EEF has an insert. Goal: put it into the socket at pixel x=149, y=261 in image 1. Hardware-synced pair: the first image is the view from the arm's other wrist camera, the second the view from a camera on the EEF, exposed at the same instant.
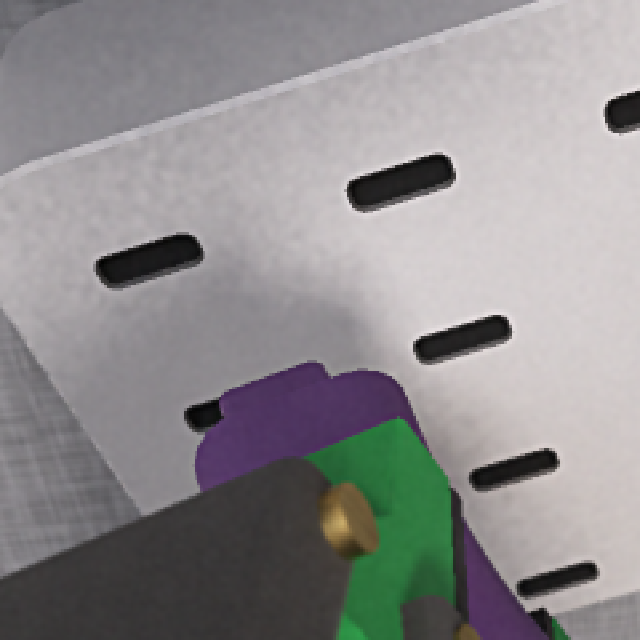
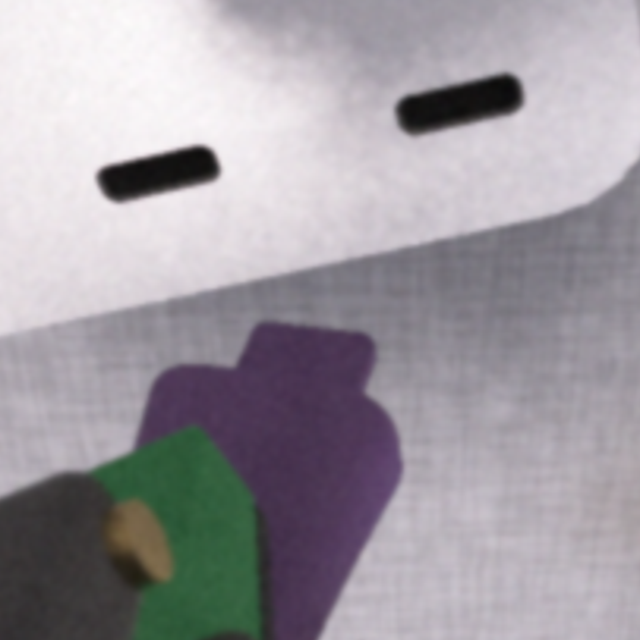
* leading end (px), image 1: (272, 388)
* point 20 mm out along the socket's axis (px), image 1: (143, 375)
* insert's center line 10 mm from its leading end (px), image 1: (304, 444)
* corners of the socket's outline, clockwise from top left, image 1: (94, 263), (189, 233), (203, 259), (109, 288)
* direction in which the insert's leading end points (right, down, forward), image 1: [-0.44, -0.63, 0.65]
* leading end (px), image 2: (316, 340)
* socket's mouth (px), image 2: (459, 104)
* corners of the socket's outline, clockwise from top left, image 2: (396, 101), (515, 74), (522, 108), (405, 134)
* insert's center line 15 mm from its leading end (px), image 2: (262, 468)
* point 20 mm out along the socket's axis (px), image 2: (471, 236)
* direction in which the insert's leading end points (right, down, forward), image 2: [0.25, -0.78, 0.57]
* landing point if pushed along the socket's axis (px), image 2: (316, 142)
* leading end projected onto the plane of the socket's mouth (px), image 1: (265, 221)

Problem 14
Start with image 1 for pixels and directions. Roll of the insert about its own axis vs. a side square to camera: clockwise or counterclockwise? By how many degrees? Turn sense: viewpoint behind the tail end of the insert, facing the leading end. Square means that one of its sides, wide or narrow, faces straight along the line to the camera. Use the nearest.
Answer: clockwise, 10°

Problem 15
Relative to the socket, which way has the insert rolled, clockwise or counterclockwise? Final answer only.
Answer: clockwise

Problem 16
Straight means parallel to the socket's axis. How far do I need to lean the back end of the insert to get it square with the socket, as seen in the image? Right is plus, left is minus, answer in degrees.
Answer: -16°

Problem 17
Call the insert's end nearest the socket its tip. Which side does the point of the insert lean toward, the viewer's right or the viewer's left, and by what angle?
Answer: The viewer's left, 16°

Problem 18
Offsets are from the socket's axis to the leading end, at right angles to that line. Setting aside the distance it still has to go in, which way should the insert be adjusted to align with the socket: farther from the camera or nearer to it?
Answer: Farther

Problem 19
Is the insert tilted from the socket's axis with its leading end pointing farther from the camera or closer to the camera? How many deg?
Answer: farther, 7°

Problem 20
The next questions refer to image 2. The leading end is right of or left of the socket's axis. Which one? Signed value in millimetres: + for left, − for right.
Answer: 14
